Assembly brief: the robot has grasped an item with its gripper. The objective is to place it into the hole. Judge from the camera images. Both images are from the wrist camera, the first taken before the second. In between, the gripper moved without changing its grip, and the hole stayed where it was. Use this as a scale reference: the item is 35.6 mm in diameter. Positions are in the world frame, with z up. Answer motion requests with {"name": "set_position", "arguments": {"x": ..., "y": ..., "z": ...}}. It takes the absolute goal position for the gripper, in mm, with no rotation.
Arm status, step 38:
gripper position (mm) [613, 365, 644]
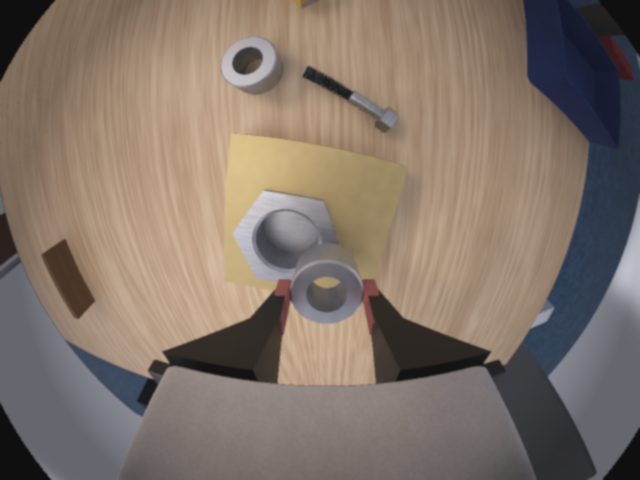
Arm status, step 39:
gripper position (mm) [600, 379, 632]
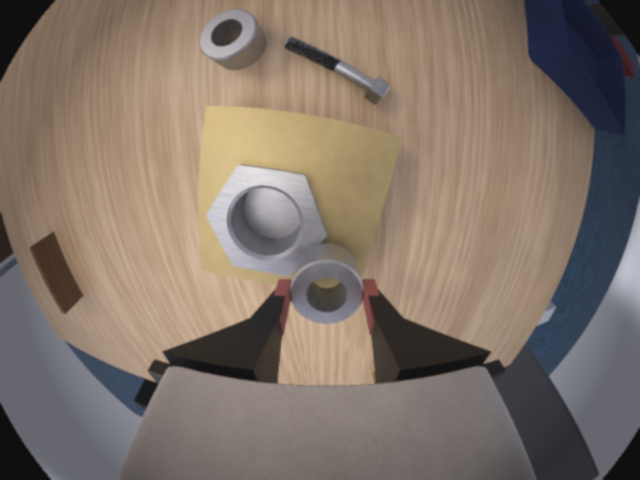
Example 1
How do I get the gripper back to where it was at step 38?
{"name": "set_position", "arguments": {"x": 613, "y": 365, "z": 644}}
